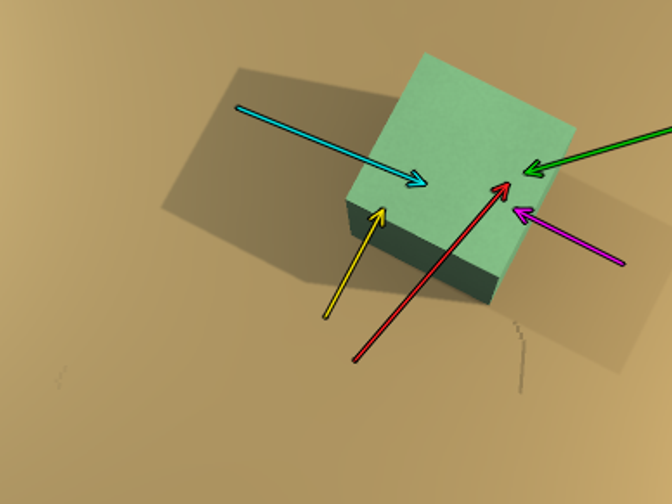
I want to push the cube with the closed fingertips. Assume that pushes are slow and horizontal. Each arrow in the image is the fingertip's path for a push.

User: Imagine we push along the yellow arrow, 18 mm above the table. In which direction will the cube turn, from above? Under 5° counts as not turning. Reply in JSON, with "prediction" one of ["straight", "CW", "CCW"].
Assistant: {"prediction": "CW"}
